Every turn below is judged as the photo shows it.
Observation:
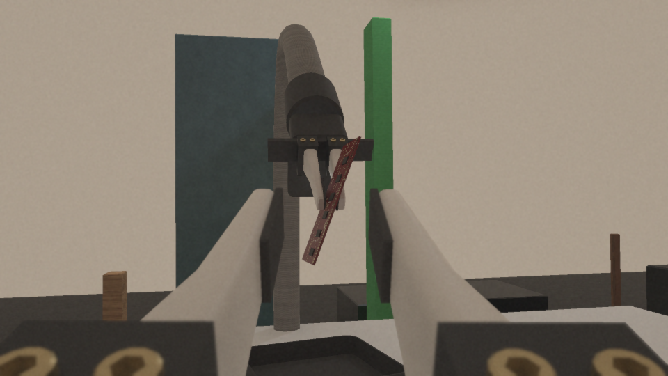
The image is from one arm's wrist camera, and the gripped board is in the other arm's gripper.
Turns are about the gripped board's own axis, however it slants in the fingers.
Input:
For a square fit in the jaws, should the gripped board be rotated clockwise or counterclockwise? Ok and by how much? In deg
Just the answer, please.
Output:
22 deg counterclockwise
